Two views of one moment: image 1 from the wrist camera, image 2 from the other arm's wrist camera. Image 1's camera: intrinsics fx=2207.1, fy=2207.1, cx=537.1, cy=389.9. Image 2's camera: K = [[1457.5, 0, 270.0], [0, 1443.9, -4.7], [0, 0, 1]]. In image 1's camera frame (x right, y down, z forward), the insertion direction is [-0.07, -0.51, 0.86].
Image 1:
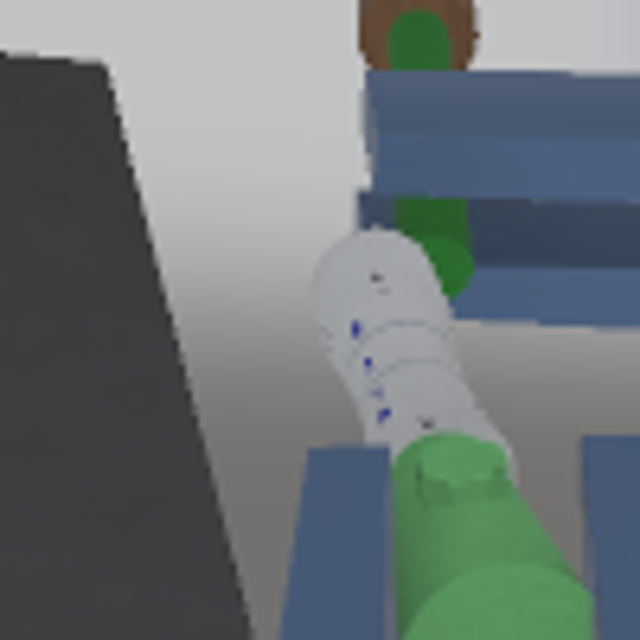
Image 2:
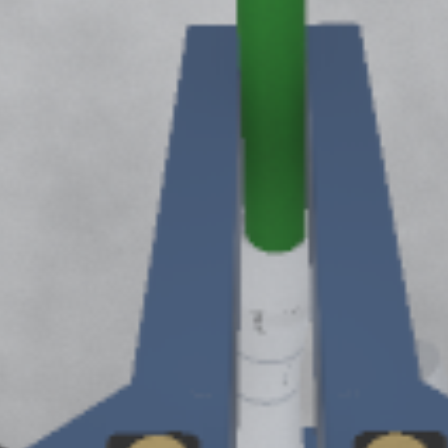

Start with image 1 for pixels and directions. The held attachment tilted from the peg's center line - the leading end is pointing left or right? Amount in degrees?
Left, 8.1°
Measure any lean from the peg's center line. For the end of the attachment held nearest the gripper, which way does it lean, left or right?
right
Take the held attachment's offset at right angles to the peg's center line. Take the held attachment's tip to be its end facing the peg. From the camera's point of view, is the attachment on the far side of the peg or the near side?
The near side
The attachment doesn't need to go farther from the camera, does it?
Yes, it does.
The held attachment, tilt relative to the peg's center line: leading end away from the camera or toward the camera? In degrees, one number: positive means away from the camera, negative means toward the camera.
3.2
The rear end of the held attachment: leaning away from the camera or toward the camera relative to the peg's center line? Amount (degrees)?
Toward, 3.2°
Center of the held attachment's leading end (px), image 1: (372, 284)
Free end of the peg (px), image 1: (435, 269)
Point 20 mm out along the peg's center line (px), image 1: (442, 377)
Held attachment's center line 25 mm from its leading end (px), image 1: (416, 409)
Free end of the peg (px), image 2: (275, 230)
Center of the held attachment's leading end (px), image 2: (275, 219)
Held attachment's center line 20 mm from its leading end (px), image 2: (266, 347)
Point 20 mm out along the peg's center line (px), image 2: (278, 347)
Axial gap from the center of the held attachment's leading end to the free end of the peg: 4.0 mm
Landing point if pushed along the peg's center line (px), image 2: (274, 195)
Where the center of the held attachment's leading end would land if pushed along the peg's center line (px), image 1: (371, 264)
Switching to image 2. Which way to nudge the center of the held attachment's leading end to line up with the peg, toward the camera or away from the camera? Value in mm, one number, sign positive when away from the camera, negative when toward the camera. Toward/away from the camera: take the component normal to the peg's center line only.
-5.9
